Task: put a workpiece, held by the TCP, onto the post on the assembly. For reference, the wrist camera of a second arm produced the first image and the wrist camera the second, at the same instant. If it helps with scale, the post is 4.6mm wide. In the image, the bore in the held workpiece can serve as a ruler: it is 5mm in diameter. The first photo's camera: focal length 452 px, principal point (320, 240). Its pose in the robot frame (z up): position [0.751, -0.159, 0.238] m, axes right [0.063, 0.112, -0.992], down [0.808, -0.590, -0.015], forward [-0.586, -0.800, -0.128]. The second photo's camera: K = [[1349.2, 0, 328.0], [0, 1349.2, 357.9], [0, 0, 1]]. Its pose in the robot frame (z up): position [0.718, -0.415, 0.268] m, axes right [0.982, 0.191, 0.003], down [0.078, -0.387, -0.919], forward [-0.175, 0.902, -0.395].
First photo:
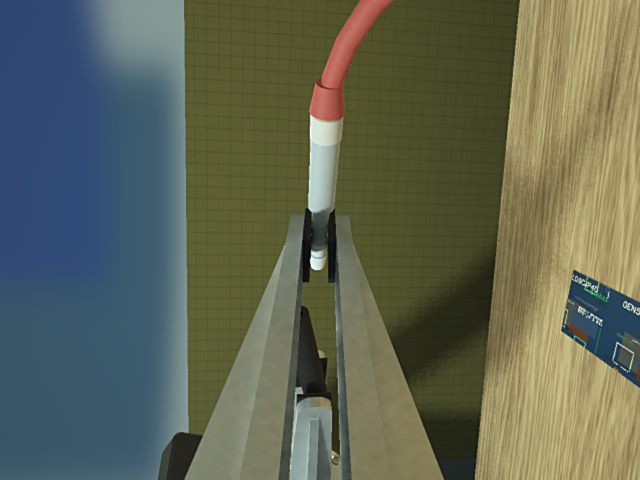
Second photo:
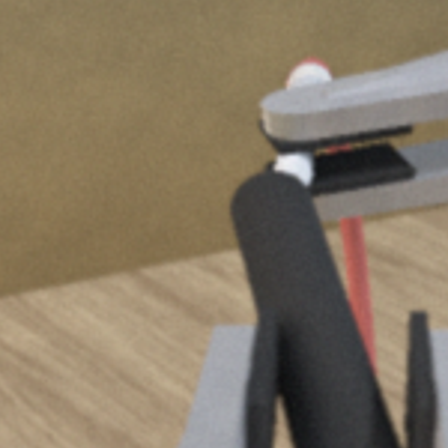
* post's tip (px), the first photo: (317, 265)
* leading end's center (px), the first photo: (295, 313)
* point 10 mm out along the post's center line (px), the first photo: (316, 288)
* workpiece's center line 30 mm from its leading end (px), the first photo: (312, 378)
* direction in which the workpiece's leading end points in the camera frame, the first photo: [-0.17, -0.83, -0.53]
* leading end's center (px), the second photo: (270, 205)
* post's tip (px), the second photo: (290, 186)
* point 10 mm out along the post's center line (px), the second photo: (284, 215)
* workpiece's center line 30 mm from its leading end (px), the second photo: (326, 384)
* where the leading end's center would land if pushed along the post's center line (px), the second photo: (286, 138)
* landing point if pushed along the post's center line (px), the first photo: (295, 264)
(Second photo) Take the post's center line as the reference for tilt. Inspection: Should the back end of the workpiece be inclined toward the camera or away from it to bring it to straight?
The back end should be inclined 8° toward the camera.
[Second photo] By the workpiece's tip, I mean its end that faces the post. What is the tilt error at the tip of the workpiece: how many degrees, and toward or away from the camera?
8° toward the camera
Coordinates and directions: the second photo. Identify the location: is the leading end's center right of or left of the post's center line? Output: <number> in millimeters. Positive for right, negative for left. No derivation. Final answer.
-2
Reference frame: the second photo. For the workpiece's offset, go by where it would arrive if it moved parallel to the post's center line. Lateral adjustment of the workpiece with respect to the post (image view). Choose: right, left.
Right
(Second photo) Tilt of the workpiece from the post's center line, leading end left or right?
left
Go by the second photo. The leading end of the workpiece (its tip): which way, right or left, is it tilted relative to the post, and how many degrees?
Left, 16°
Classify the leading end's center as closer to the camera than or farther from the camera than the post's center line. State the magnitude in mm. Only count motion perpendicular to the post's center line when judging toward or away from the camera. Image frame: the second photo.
closer, 6 mm
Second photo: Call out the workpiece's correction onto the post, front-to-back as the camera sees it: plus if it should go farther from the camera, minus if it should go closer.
+6 mm
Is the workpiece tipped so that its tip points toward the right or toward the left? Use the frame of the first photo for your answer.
Its tip points toward the left.
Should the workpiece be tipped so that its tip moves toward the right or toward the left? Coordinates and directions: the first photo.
Its tip should move toward the right.
